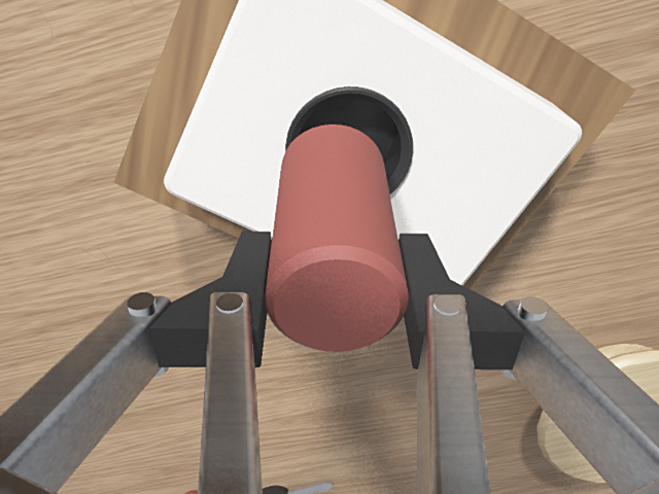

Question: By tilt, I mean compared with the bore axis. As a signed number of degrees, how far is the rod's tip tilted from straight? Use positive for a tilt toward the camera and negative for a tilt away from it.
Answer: +6.0°
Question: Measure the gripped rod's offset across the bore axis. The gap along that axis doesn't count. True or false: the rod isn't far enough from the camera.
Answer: True
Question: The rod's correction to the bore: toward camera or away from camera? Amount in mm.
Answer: Away from camera, 1 mm.
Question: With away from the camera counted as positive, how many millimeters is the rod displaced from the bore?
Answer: -1 mm
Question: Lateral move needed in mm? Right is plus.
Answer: 5 mm
